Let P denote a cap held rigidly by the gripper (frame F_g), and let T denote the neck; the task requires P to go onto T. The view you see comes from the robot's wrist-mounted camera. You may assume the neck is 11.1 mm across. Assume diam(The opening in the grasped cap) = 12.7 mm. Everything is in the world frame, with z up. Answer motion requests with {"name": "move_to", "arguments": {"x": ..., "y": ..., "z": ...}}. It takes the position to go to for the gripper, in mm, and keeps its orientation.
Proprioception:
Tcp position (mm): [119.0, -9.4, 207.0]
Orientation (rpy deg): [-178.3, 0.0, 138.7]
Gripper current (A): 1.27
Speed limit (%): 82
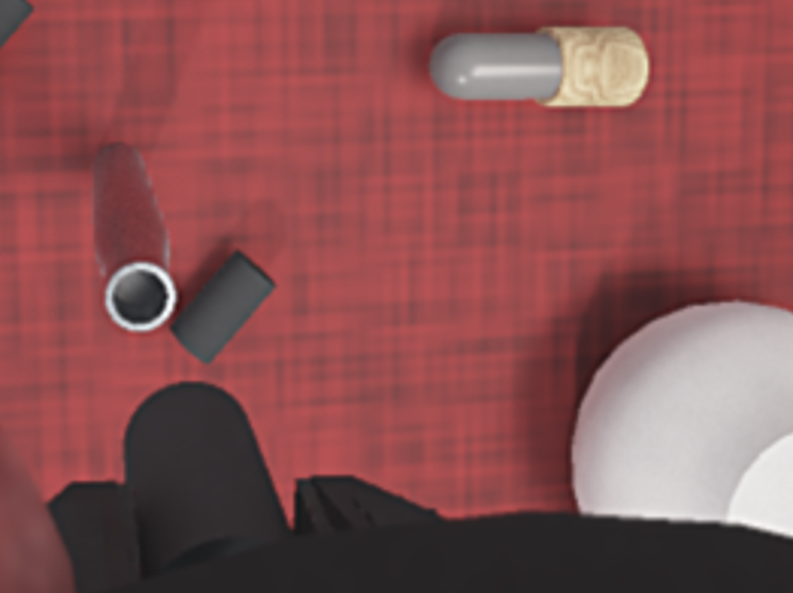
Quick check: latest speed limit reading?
82%
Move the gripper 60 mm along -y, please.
{"name": "move_to", "arguments": {"x": 119.0, "y": -69.4, "z": 207.0}}
